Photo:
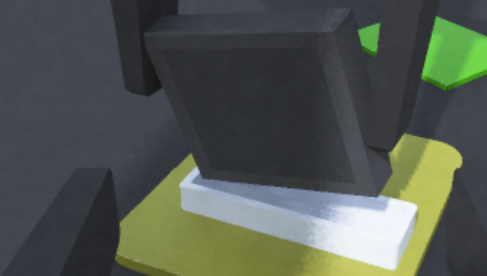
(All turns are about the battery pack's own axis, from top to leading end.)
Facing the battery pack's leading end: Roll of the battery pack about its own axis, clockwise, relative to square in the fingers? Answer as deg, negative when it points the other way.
-5
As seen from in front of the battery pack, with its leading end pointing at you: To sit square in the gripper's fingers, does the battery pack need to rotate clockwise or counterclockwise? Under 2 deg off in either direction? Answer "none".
Clockwise
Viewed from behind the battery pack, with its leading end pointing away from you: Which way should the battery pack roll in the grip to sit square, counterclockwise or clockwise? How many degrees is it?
5 deg counterclockwise
